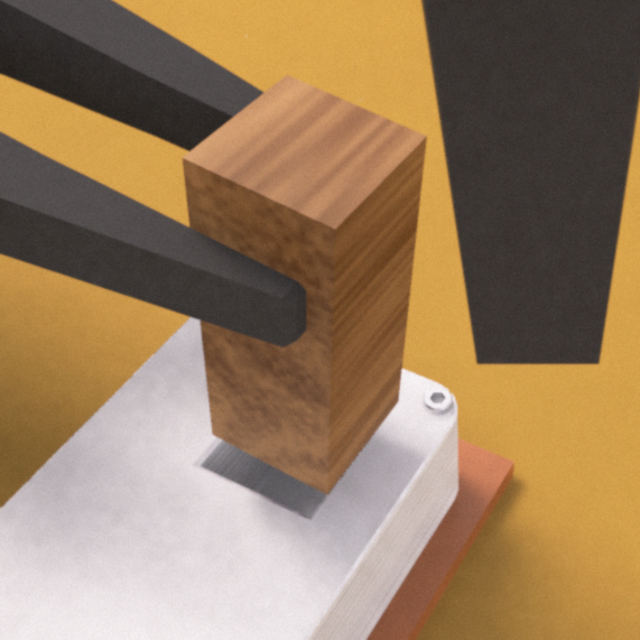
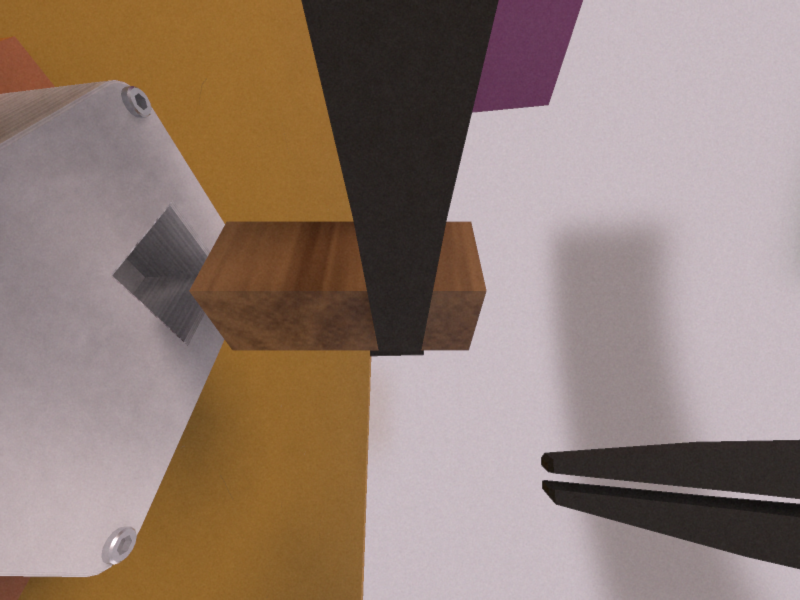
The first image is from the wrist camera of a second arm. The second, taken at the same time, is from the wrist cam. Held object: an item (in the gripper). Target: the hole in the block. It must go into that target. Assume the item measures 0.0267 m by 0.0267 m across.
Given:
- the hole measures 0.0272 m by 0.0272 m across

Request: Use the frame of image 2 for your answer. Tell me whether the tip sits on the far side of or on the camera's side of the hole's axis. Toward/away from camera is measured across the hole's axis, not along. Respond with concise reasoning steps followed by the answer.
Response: Image 2: tip at (229, 287), hole at (180, 274)
Image 1: tip at (308, 417), hole at (291, 440)
Let g be the gap along the axis, d the offset away from image 2's camera, and s the offset downward in image 2
s ≈ 4.4 mm
In image 2 it looks 11.6 mm out along the axis: 0.78 g + 0.63 d - 0.02 s = 11.6
In image 1 it looks 4.1 mm across the axis (right is positive): 1.0 d + 0.02 s = 4.1
Solving: g = 11.7 mm, d = 4.0 mm
=> far side
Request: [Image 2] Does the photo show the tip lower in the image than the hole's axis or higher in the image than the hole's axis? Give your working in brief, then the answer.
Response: Tip at (229, 287), hole at (180, 274)
Gap along the axis ≈ 11.8 mm
Pushed straight in, it lands at (192, 288)
Its miss has a component of 15.1 px down in the image
Scale that way ≈ 3.47 px/mm
Offset = 15.1 / 3.47 = 4.4 mm
=> lower
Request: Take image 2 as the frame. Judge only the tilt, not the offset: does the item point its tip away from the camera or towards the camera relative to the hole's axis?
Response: towards
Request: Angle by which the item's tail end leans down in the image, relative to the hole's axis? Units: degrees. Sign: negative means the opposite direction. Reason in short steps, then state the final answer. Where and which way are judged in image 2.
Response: Tip at (229, 287)
50 mm back along its center line: (400, 287)
If it were straight, that would be at (399, 279)
The difference has a component of 8.5 px down in the image
At about 3.52 px/mm, that's 8.5 / 3.52 = 2.4 mm
Its tail end leans asin(2.4 / 50) = 3° that way, so its tip points up in the image
=> 3
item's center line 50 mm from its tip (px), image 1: (309, 240)
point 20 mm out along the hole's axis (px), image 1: (279, 380)
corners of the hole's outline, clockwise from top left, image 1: (275, 374), (380, 418), (309, 514), (198, 463)
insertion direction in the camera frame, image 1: [-0.05, 0.69, 0.72]
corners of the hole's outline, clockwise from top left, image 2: (173, 204), (223, 273), (187, 341), (116, 275)
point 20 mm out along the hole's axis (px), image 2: (247, 270)
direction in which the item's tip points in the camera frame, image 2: [-1.00, 0.00, 0.00]
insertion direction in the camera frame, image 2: [-0.99, 0.04, 0.11]
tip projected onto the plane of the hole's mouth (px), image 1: (314, 451)
